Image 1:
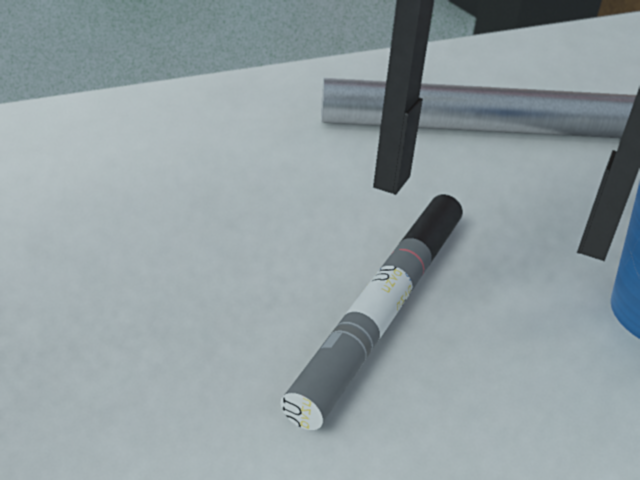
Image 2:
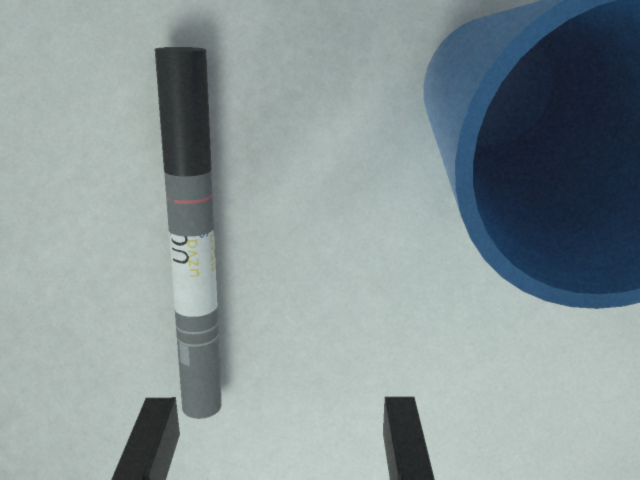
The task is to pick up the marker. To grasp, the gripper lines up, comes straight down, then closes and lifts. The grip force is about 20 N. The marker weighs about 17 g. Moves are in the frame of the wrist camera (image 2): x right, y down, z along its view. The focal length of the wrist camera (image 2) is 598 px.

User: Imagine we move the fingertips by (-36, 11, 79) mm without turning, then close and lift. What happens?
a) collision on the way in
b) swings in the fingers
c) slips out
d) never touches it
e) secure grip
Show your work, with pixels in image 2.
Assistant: Open fingertips: (136, 384) and (275, 384)
Their height above the table: 5 mm
Way in: clear.
The fingers overlap it by 11 mm from their tips.
Width at the pads: 15 mm
Once gripped, the pads press on it head-on.
Weight: about 17 g
Center of mass: (192, 248), 62 mm horizontally from the middle of where it's gripped
The pads can hold that.
Answer: e

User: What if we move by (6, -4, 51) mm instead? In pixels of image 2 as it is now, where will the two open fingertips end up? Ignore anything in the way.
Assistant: (226, 363) and (383, 363)

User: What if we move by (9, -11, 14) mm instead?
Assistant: (220, 365) and (409, 364)

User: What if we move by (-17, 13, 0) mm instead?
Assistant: (115, 460) and (321, 459)

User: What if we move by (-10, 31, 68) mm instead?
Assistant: (194, 444) and (340, 444)

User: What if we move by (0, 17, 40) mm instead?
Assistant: (206, 429) and (371, 428)

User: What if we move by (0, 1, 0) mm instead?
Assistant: (178, 417) and (383, 416)

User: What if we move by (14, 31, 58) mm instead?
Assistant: (252, 451) and (404, 450)
